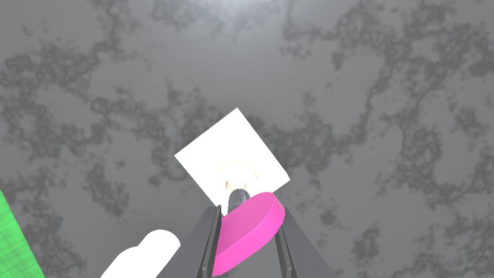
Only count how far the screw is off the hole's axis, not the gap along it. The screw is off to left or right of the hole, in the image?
Right
